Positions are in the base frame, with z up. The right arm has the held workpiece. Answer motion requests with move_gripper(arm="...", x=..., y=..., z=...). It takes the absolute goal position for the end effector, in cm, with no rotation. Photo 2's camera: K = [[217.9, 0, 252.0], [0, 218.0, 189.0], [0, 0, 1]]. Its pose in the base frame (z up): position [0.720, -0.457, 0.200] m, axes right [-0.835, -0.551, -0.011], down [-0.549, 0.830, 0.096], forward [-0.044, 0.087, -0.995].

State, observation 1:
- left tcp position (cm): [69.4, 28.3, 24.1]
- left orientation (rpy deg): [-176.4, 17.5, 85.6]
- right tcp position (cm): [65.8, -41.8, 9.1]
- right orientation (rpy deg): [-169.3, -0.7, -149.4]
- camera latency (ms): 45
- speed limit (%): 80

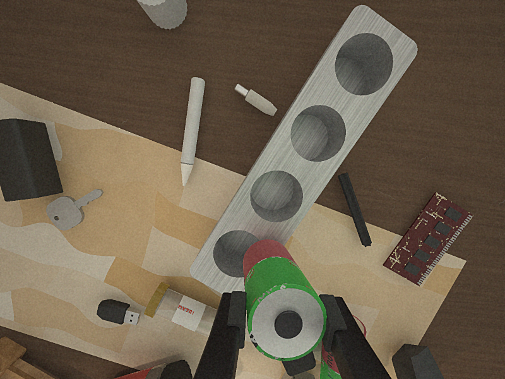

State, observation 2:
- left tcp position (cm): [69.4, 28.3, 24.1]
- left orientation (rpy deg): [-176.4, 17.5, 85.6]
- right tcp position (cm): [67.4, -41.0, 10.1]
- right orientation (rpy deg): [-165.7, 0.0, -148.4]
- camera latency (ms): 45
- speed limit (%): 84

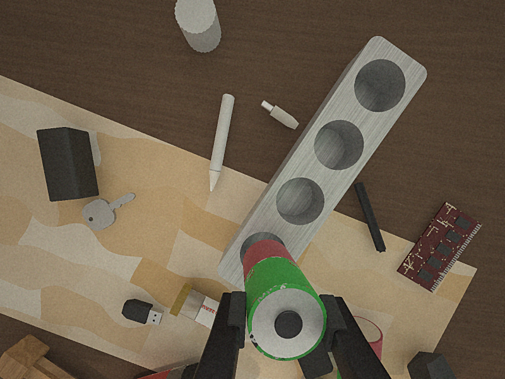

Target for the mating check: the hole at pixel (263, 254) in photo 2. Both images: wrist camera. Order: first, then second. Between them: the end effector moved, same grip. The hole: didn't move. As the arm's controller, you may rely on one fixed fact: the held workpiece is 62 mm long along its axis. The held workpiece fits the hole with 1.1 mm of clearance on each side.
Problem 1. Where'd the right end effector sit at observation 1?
[65.8, -41.8, 9.1]

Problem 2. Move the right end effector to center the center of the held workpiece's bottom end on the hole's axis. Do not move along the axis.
move_gripper(arm="right", x=67.6, y=-40.9, z=10.1)

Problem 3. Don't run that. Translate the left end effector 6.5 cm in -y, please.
move_gripper(arm="left", x=69.4, y=21.8, z=24.1)
